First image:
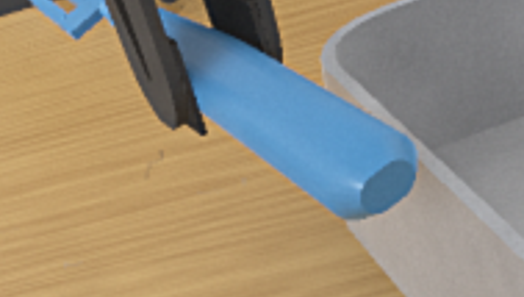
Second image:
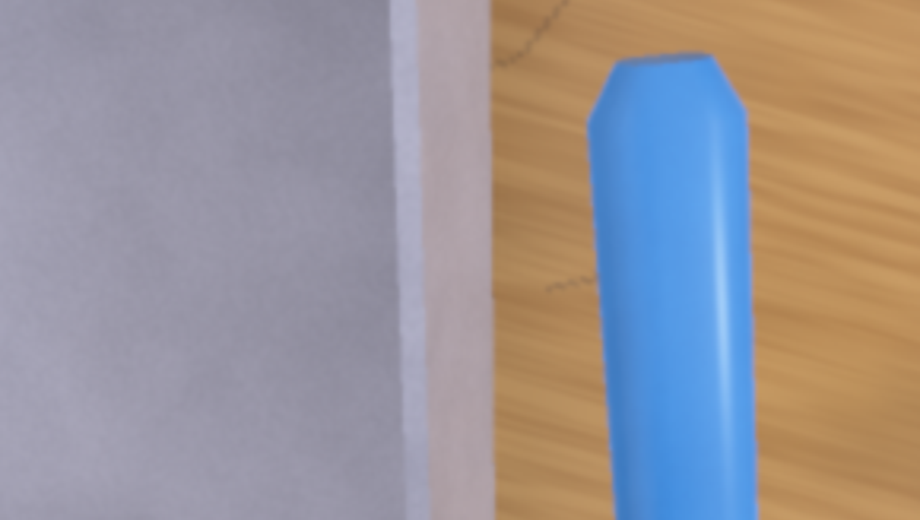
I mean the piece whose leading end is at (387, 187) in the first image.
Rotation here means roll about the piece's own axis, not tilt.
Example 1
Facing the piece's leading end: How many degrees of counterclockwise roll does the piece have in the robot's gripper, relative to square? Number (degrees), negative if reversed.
+14
